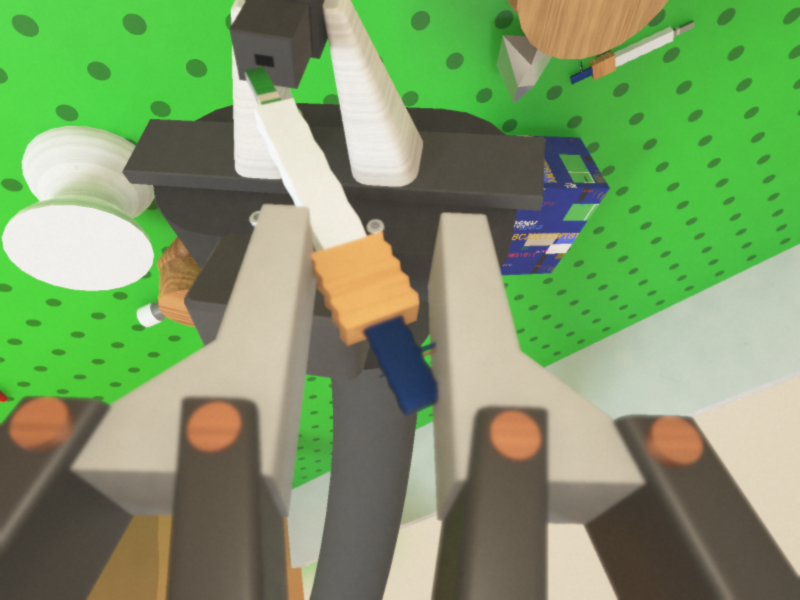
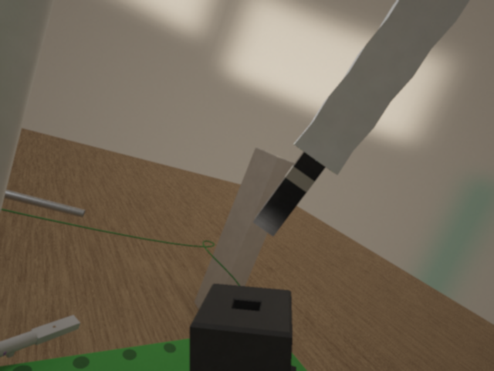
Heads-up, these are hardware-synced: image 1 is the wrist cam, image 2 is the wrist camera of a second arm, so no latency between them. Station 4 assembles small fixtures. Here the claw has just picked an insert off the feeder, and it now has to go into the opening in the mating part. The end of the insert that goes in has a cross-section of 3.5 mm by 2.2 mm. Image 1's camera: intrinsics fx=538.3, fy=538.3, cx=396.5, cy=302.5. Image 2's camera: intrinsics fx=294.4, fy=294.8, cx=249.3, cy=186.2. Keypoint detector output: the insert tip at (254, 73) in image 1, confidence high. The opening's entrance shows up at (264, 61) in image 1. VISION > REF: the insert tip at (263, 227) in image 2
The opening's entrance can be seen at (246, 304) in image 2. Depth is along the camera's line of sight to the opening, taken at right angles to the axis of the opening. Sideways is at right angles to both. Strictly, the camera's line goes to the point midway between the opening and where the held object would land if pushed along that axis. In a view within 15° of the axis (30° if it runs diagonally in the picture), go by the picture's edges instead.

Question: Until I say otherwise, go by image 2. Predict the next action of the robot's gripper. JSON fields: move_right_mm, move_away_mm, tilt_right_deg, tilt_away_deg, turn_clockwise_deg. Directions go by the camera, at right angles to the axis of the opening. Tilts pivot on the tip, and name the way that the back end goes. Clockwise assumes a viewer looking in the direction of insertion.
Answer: {"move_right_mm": -2.0, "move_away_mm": -3.8, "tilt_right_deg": -33, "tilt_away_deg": 4, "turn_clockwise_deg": 1}
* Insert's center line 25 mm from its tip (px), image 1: (300, 163)
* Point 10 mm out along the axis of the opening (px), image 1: (249, 91)
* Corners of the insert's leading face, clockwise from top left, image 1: (244, 69), (263, 66), (265, 76), (246, 80)
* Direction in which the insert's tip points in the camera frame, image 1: [-0.42, -0.78, 0.47]
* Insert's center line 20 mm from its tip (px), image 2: (351, 108)
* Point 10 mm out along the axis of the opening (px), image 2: (248, 232)
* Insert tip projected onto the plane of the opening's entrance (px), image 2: (261, 291)
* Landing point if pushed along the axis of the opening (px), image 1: (269, 43)
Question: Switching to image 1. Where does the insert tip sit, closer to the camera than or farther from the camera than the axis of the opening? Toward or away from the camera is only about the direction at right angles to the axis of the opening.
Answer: Closer
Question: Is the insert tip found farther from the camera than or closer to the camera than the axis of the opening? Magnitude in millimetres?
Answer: 4.2 mm closer
